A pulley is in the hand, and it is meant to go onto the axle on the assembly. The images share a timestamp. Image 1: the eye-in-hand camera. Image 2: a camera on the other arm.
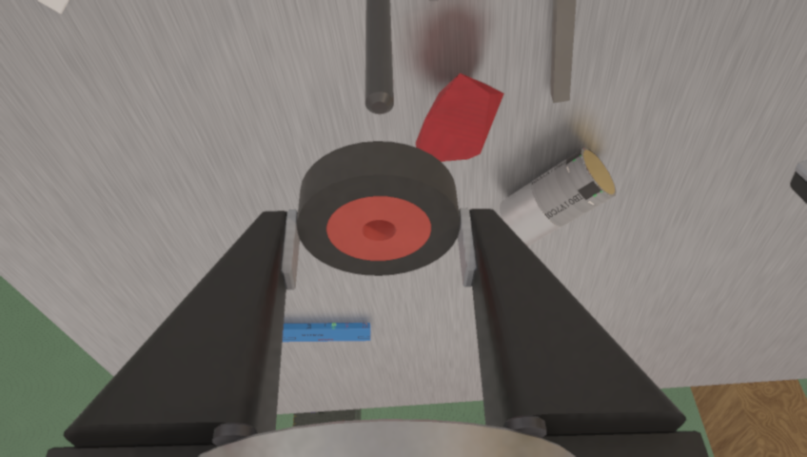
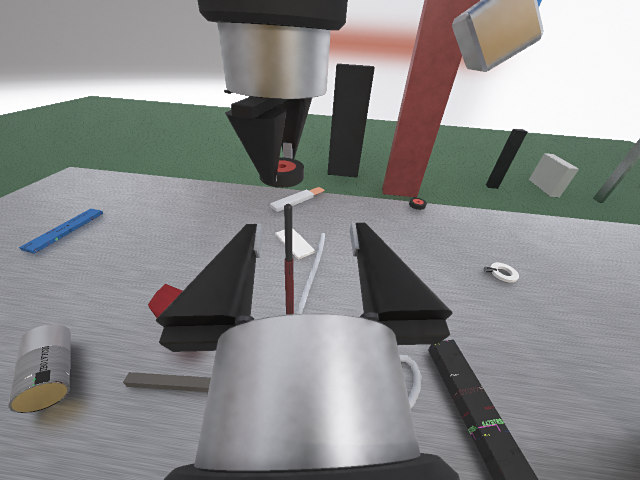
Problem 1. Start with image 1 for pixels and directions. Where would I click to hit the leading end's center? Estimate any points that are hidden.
[378, 194]
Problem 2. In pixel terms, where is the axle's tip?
[379, 107]
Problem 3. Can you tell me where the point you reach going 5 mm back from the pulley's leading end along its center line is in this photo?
[378, 214]
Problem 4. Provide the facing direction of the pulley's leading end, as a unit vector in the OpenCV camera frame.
[-0.04, -0.79, 0.62]
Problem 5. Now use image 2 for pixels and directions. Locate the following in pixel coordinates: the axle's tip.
[288, 204]
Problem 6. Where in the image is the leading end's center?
[281, 178]
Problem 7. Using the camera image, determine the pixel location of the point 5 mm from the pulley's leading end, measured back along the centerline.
[281, 171]
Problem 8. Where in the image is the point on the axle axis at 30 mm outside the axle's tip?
[287, 167]
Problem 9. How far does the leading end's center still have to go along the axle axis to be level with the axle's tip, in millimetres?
21.3 mm
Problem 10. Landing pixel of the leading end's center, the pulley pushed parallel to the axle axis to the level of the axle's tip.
[282, 203]
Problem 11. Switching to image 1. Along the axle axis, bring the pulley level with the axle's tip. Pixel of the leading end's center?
[377, 123]
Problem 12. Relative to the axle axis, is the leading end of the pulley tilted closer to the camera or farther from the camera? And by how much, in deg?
0°
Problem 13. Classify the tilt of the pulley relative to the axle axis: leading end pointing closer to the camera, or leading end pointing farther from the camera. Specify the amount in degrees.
0°
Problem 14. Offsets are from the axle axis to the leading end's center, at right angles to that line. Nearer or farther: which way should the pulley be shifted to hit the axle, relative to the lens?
Nearer
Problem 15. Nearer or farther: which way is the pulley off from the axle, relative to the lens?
Farther
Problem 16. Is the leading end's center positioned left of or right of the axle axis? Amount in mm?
0.5 mm left
